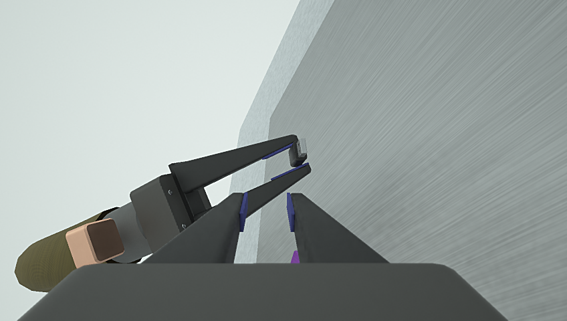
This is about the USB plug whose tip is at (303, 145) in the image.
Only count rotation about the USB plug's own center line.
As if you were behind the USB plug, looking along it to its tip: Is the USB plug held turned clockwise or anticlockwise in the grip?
Anticlockwise
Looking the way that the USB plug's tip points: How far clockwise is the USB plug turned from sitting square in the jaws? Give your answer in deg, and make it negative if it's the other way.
-17
